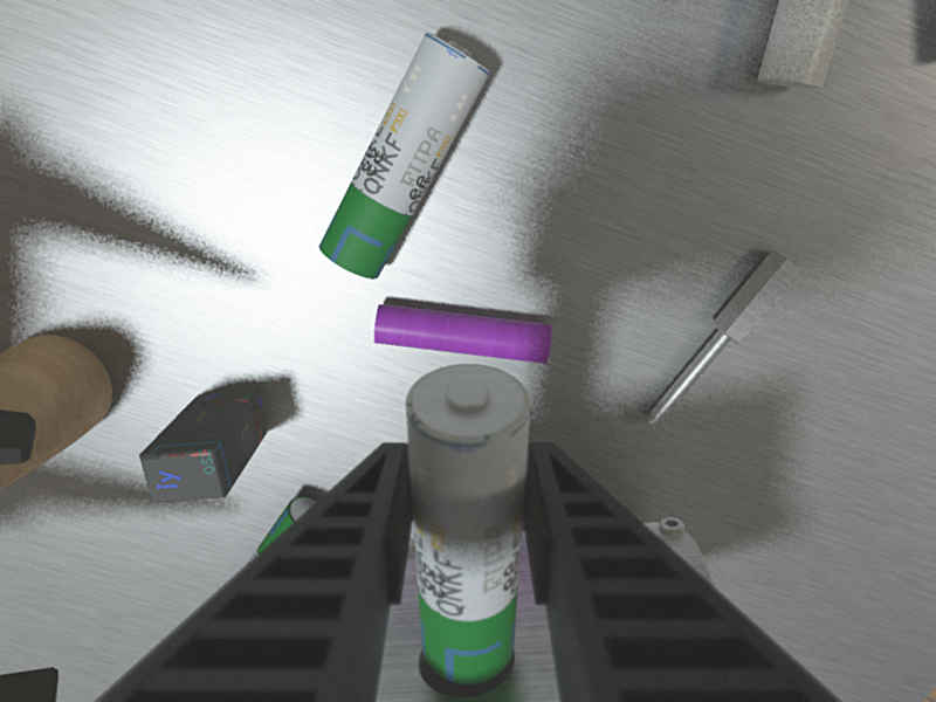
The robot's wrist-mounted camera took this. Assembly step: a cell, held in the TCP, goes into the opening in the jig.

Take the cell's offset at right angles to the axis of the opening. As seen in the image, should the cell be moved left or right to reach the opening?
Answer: Left

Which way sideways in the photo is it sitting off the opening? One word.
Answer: right

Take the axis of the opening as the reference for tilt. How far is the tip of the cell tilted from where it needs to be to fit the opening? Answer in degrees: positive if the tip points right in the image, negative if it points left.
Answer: -4°

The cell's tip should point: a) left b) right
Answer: b

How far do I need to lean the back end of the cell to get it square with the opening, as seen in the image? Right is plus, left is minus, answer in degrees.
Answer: -4°

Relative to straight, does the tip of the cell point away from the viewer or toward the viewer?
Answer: away

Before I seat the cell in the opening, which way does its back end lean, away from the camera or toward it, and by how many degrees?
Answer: Toward the camera, by 16 degrees.

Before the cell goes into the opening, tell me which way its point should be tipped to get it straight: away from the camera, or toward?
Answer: Toward

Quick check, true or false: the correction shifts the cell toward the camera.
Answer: True

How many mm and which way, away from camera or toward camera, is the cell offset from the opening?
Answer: 0.8 mm away from the camera.
